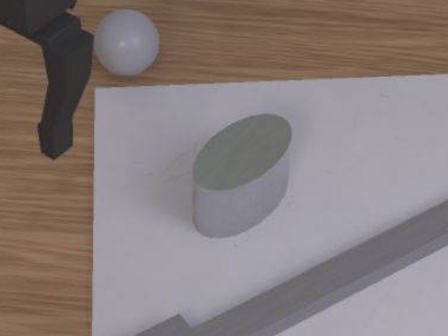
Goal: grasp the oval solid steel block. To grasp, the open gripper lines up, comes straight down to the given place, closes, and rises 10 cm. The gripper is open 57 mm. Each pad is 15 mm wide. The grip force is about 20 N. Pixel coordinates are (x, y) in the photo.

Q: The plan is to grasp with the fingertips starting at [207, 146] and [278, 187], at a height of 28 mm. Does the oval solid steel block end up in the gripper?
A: Yes.
